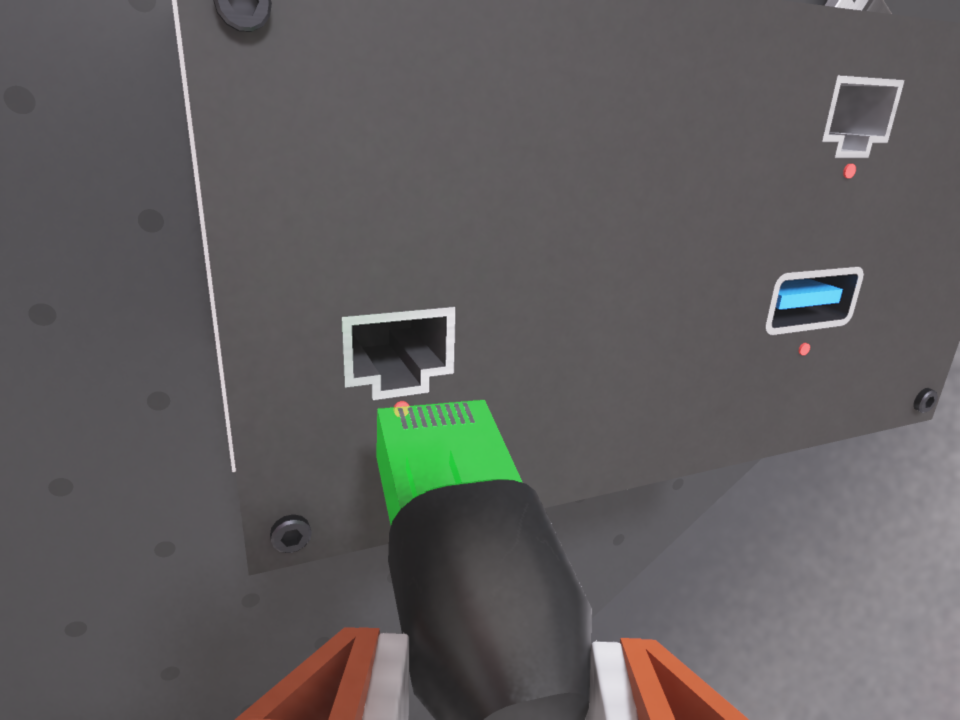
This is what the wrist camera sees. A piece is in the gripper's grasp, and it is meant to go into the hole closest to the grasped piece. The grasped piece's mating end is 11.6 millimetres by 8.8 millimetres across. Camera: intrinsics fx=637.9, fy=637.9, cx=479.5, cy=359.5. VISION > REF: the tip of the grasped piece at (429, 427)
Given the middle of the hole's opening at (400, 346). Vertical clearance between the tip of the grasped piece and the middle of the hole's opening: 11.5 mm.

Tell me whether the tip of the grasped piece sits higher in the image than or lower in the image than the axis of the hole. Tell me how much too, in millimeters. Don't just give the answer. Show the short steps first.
Tip at (429, 427), hole at (400, 346)
Gap along the axis ≈ 11.5 mm
Pushed straight in, it lands at (400, 384)
Its miss has a component of 37.4 px toward the bottom of the picture
Scale that way ≈ 7.44 px/mm
Offset = 37.4 / 7.44 = 5.0 mm
So: 5.0 mm lower

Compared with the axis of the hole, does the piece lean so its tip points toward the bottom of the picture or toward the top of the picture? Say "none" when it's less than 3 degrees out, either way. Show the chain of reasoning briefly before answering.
Tip at (429, 427)
30 mm back along its center line: (515, 690)
If it were straight, that would be at (569, 625)
The difference has a component of 56.2 px toward the bottom of the picture
At about 10.35 px/mm, that's 56.2 / 10.35 = 5.4 mm
Its tail end leans asin(5.4 / 30) = 10° that way, so its tip points toward the top of the picture
So: Up

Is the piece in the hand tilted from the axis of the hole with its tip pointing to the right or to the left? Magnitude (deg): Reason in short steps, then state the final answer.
Tip at (429, 427)
30 mm back along its center line: (515, 690)
If it were straight, that would be at (569, 625)
The difference has a component of 48.5 px to the left
At about 13.38 px/mm, that's 48.5 / 13.38 = 3.6 mm
Its tail end leans asin(3.6 / 30) = 7° that way, so its tip points to the right
So: 7 degrees right

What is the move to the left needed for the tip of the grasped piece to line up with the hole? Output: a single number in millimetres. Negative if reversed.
-0.3

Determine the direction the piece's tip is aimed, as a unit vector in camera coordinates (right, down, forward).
[-0.27, -0.55, 0.79]
